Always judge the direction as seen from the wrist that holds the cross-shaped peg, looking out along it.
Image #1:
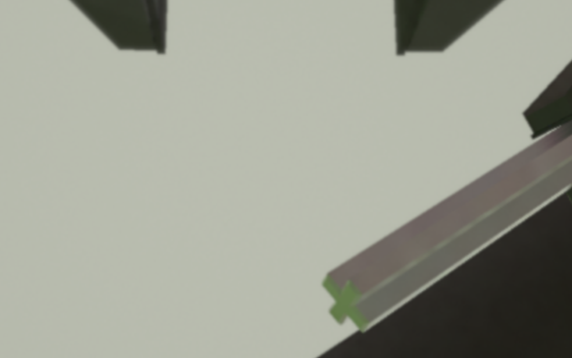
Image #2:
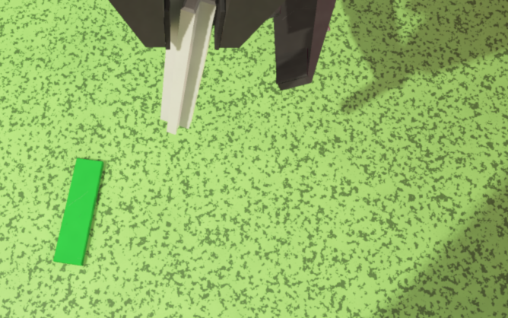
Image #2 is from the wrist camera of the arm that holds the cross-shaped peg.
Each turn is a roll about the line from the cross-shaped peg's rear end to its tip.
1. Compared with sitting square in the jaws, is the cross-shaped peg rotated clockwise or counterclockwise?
clockwise
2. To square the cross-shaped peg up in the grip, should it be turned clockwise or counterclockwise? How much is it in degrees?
18.9° counterclockwise
